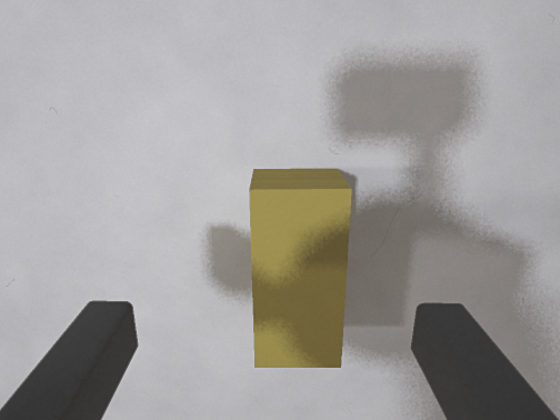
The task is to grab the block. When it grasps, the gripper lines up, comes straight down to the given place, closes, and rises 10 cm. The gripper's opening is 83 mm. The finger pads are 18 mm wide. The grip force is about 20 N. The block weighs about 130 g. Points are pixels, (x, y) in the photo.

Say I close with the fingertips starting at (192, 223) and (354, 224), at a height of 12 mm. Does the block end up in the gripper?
Yes
